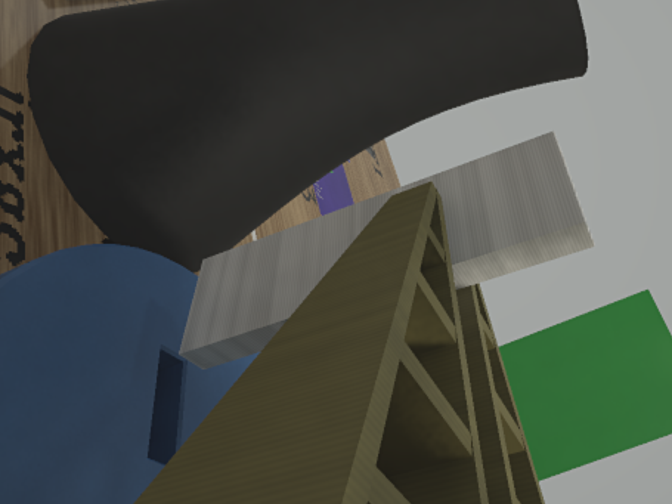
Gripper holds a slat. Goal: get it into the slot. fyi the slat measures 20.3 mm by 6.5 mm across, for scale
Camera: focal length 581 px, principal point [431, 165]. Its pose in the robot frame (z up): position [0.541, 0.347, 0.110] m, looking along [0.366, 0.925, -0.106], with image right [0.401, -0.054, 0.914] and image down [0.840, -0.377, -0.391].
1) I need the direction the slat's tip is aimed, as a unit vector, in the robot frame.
[0.00, 0.13, -0.99]
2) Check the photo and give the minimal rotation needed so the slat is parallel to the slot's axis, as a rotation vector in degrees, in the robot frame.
[-8, 0, 0]
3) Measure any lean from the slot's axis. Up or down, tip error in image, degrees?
Up 4°
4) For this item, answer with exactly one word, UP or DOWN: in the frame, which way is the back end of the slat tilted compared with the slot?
DOWN
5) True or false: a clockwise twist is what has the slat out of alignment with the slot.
True
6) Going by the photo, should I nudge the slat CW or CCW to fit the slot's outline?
Nudge it 4° CCW.
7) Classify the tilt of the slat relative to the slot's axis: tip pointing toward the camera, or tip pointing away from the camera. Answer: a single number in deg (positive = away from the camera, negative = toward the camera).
7
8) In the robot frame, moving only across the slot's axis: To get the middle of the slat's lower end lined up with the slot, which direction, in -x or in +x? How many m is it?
+x, 0.0128 m
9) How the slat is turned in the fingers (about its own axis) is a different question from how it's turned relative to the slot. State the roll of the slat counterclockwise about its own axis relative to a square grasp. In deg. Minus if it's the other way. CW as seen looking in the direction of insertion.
11
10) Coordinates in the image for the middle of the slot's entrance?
[169, 404]
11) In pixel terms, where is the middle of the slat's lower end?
[202, 312]
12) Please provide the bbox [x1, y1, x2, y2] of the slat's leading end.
[177, 259, 223, 370]
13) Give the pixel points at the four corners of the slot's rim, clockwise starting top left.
[162, 347], [185, 360], [176, 466], [149, 456]
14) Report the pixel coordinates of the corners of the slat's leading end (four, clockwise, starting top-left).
[202, 259], [223, 276], [202, 370], [177, 354]
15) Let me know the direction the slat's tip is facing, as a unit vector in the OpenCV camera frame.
[-0.91, 0.34, 0.23]
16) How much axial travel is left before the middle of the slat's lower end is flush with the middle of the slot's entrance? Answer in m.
0.0134 m
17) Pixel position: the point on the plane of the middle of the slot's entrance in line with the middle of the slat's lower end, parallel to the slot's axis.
[141, 337]
